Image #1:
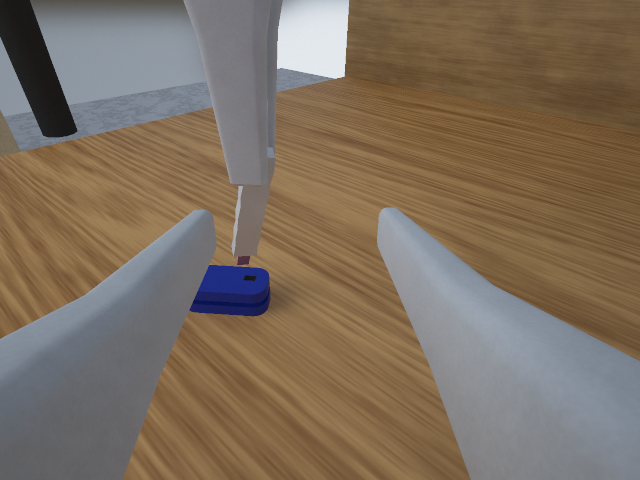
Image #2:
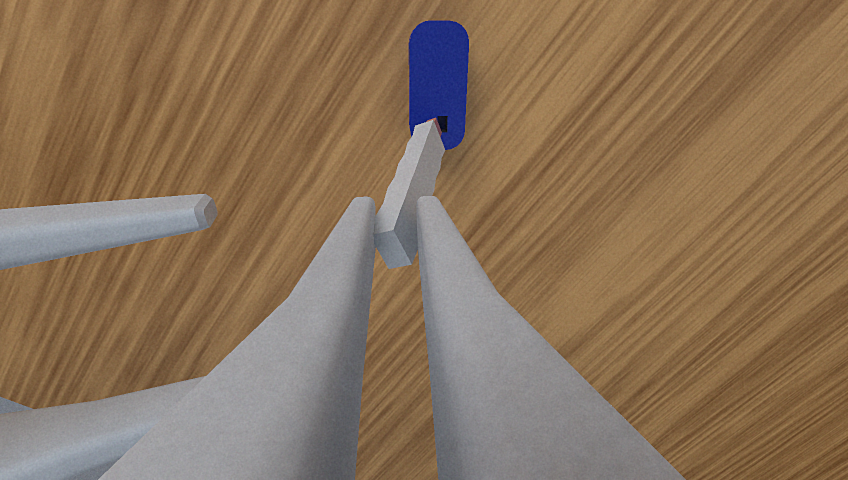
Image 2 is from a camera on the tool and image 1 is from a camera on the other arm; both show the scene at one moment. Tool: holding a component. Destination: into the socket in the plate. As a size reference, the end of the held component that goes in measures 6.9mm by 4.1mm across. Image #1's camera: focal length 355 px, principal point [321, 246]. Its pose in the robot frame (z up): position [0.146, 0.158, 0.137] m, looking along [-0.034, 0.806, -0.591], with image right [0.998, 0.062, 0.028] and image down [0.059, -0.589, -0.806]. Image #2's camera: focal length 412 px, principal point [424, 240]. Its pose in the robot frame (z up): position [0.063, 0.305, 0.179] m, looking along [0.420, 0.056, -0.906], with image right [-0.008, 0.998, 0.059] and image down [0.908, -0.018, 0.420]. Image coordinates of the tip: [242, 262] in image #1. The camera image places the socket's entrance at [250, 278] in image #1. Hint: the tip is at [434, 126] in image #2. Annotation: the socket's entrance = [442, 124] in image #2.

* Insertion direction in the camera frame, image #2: [-0.06, -0.42, 0.91]
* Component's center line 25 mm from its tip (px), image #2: [424, 154]
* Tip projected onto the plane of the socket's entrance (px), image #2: [431, 120]
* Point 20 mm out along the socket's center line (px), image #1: [247, 253]

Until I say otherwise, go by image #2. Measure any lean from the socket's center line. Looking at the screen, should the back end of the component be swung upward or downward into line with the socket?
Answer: upward

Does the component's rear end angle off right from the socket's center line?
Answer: No

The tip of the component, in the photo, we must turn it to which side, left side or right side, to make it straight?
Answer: left

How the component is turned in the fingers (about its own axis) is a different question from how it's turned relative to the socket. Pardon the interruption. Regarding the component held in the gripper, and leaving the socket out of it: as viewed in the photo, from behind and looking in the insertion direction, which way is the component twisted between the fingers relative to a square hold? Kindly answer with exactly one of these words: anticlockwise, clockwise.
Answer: anticlockwise

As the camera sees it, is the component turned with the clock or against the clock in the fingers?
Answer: against
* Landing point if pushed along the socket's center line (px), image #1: [245, 283]
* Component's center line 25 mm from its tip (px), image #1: [246, 235]

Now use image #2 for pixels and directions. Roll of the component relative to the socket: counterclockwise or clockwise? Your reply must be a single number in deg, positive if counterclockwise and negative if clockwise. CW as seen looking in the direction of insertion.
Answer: 22

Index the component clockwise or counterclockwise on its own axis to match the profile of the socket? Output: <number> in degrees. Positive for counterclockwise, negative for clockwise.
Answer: -22
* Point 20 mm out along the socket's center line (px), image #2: [447, 132]

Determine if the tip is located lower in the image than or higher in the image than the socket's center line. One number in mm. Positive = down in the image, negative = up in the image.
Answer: -2.0

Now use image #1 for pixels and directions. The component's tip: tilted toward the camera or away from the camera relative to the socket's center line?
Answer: Away
